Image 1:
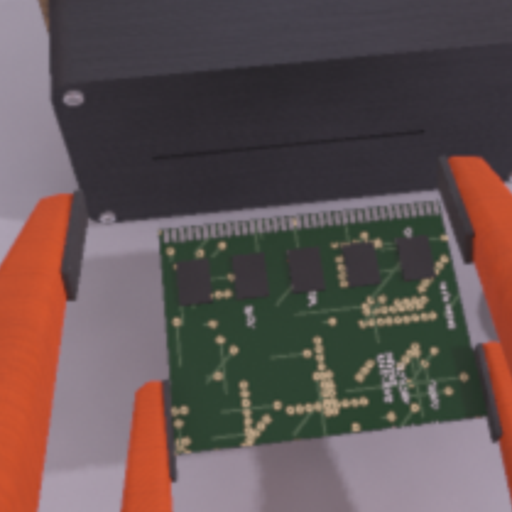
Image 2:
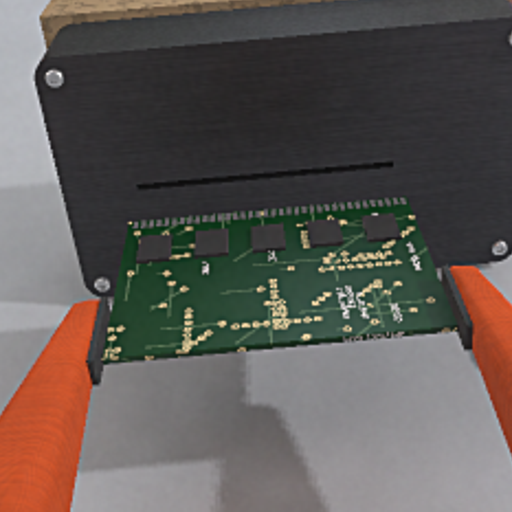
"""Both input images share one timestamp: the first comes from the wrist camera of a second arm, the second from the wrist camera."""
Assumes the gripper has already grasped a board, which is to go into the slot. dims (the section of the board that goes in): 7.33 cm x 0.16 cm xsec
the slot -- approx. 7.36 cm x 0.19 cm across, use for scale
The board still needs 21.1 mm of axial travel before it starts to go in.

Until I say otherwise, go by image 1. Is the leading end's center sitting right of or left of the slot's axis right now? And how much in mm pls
0 mm
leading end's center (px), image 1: x=299, y=215
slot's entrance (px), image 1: x=289, y=145
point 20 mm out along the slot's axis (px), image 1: x=299, y=211
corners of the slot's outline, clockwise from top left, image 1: x=156, y=156, x=420, y=130, x=419, y=134, x=157, y=159
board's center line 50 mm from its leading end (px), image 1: x=328, y=405
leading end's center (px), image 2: x=268, y=211
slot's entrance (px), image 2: x=265, y=175
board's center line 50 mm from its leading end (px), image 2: x=278, y=325
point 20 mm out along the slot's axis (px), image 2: x=268, y=209
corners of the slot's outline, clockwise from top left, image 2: x=140, y=184, x=389, y=161, x=389, y=167, x=141, y=190
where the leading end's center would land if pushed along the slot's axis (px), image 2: x=265, y=176
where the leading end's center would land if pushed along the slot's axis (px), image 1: x=289, y=145
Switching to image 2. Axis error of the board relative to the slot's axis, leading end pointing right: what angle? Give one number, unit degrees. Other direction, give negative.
0
